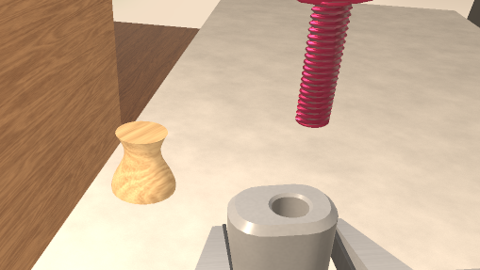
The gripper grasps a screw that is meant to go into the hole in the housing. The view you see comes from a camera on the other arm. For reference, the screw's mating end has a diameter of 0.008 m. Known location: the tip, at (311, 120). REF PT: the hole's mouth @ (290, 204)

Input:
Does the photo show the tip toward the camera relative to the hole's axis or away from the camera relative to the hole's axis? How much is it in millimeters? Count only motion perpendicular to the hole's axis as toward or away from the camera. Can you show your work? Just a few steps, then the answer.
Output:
Tip at (311, 120), hole at (290, 204)
Gap along the axis ≈ 13.7 mm
Pushed straight in, it lands at (305, 171)
Its miss has a component of 34.2 px away from the camera
Scale that way ≈ 2.23 px/mm
Offset = 34.2 / 2.23 = 15.3 mm
So: 15.3 mm away
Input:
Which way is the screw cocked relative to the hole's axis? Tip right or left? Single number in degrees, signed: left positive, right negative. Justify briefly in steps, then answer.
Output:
Tip at (311, 120)
20 mm back along its center line: (327, 29)
If it were straight, that would be at (323, 28)
The difference has a component of 4.7 px right
At about 5.08 px/mm, that's 4.7 / 5.08 = 0.9 mm
Its rear end leans asin(0.9 / 20) = 3° that way, so its tip points left
So: 3
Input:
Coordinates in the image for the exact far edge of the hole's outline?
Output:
(291, 194)
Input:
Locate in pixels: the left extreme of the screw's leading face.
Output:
(295, 119)
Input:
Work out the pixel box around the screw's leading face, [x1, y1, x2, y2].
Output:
[295, 113, 328, 128]
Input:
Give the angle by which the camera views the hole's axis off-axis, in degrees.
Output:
55
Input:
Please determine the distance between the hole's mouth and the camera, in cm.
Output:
10.0 cm
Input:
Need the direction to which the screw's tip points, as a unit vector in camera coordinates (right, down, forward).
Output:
[0.01, 0.77, 0.64]
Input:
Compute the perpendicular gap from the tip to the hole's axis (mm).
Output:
15.5
